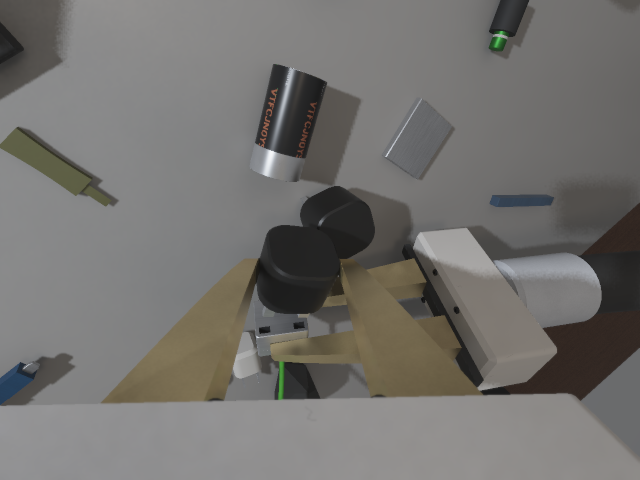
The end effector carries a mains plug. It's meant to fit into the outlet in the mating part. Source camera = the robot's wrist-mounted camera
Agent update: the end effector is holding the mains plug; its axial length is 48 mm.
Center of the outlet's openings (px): [280, 315]
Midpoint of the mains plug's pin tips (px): [283, 302]
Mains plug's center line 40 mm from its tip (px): [300, 259]
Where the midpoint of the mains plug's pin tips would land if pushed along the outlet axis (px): [283, 315]
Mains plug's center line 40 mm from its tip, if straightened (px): [281, 258]

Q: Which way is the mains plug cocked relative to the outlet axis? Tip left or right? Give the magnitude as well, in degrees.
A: Left, 15°

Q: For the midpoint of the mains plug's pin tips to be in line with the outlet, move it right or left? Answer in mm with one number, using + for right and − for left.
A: -2

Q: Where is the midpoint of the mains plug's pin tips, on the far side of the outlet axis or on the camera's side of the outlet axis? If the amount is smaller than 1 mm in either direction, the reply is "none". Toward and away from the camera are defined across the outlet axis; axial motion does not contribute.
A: none
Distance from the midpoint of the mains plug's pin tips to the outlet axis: 2 mm
